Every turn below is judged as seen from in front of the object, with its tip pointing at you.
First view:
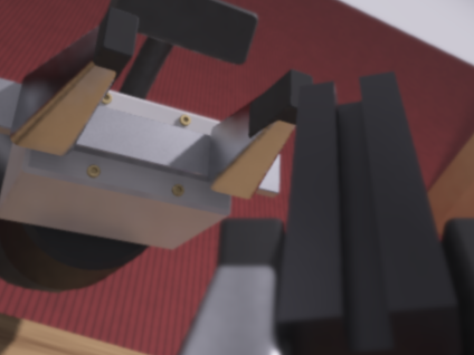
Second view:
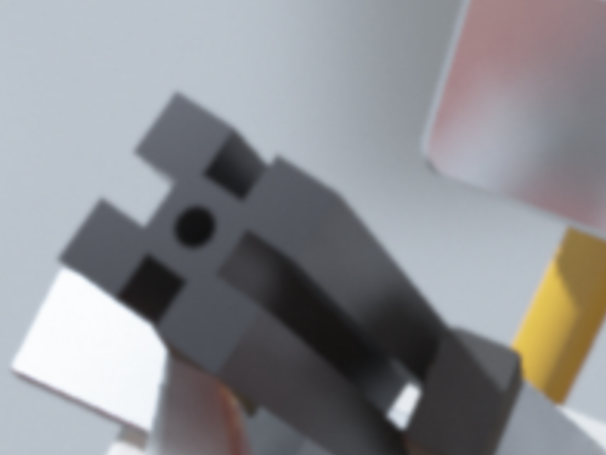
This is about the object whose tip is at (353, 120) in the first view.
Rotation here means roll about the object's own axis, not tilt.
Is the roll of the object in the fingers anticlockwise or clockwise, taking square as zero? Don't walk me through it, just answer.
Clockwise
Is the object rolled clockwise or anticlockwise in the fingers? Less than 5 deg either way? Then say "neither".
Clockwise
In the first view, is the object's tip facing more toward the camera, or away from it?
Away
